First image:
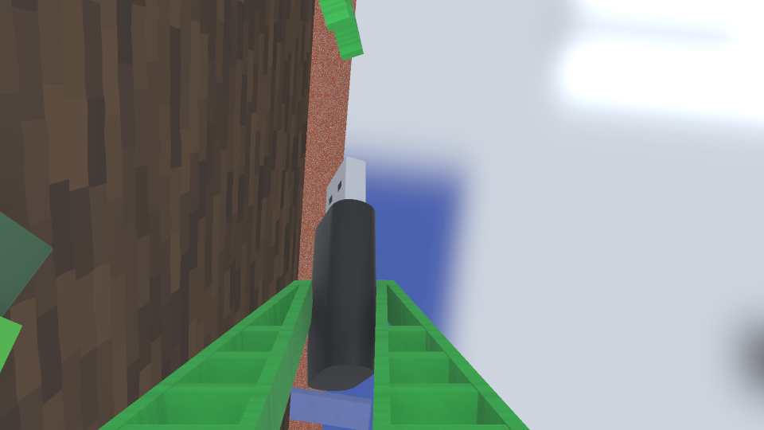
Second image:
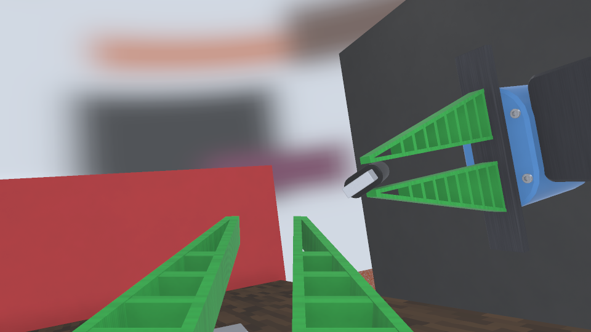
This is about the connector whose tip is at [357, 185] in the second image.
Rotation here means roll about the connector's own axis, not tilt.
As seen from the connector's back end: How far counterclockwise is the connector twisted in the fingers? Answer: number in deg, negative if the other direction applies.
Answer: -25

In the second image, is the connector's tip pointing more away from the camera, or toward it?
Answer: toward
